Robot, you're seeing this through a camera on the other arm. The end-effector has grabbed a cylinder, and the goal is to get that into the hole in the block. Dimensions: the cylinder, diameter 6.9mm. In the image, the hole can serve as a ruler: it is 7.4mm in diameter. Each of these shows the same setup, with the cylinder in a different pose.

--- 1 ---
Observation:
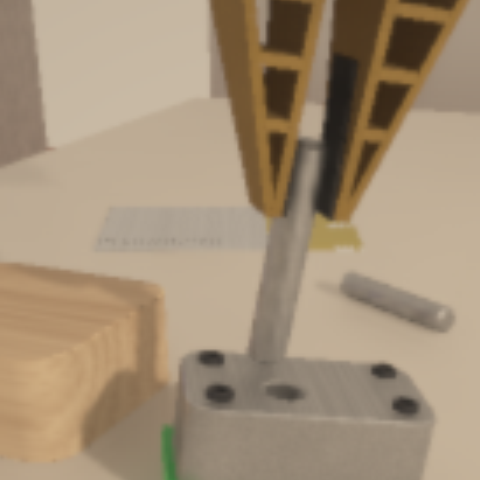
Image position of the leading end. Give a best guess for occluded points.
[265, 359]

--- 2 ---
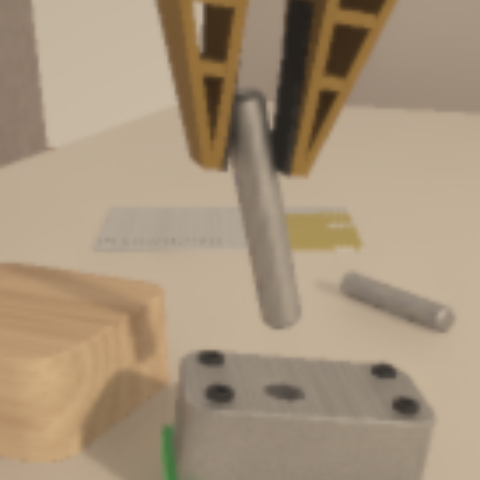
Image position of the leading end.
[283, 322]

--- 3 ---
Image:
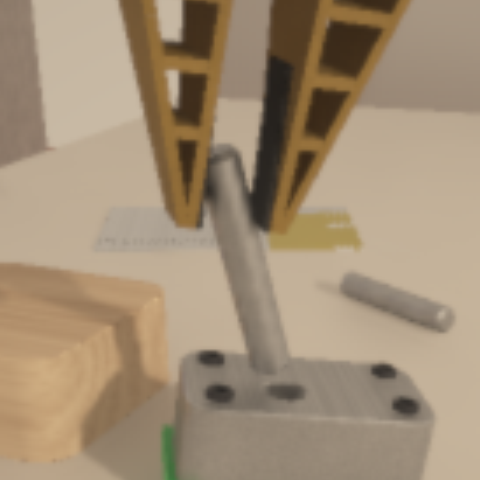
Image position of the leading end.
[272, 366]

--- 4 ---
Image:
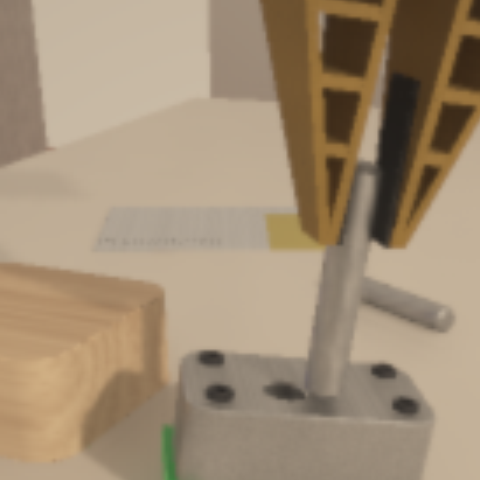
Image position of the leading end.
[322, 393]

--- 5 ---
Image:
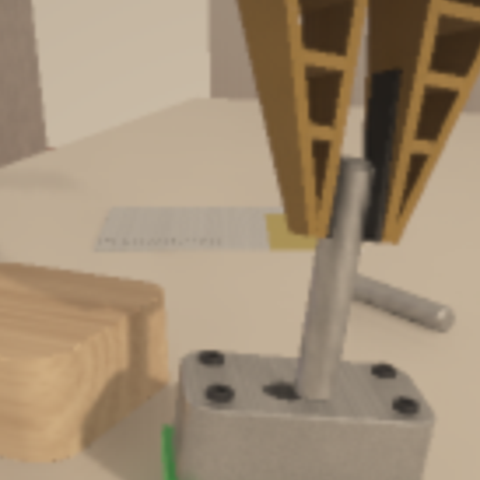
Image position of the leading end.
[313, 396]

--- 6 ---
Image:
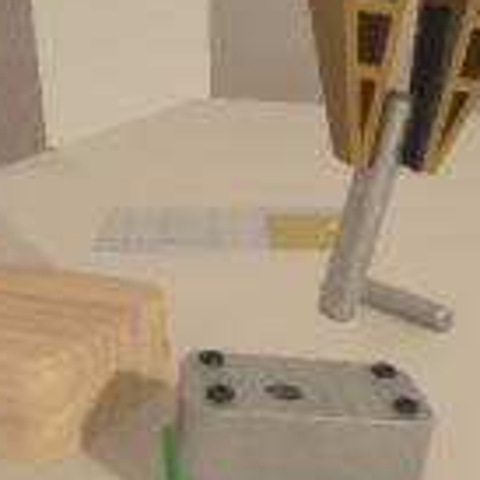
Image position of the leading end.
[333, 316]

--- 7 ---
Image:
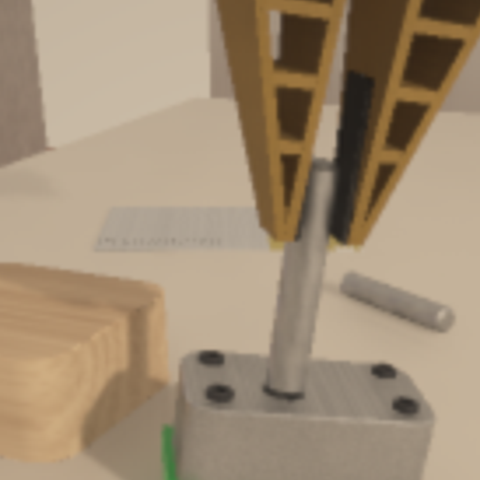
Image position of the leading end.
[284, 389]

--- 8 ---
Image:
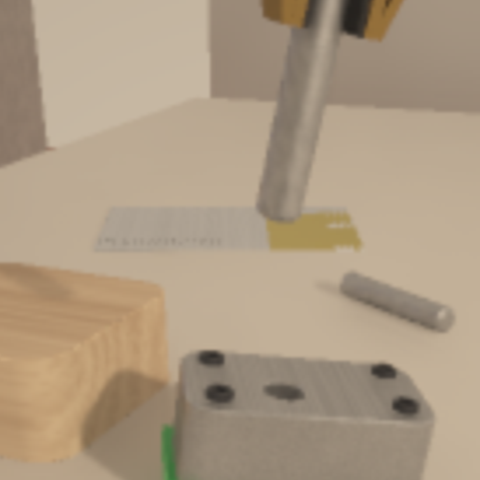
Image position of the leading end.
[276, 218]
